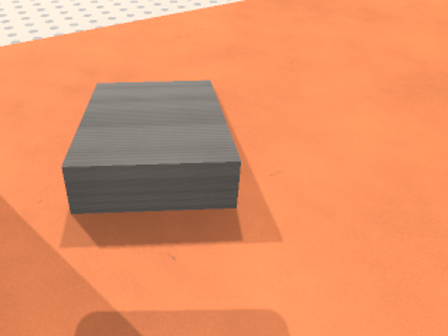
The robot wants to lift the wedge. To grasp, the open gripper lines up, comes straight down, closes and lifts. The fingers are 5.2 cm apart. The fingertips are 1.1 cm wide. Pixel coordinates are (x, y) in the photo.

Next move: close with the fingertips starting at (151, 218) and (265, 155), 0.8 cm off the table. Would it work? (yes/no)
no
